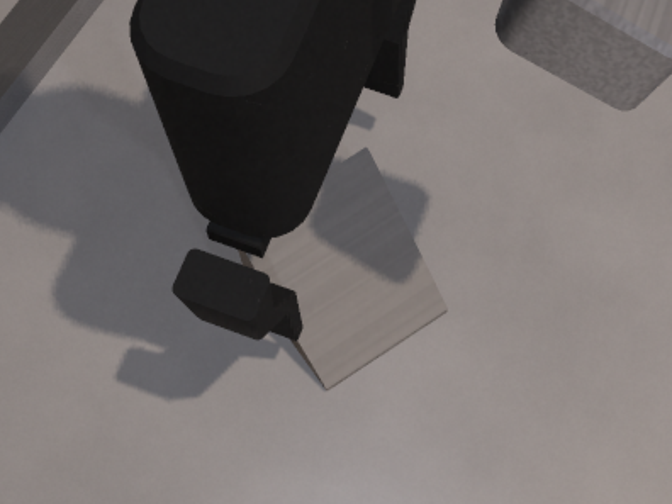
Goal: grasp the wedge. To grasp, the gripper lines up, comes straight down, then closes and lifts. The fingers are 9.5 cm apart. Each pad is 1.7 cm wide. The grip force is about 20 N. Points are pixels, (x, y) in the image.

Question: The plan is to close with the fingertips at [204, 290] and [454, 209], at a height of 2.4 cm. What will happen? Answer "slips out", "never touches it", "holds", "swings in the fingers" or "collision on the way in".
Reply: holds
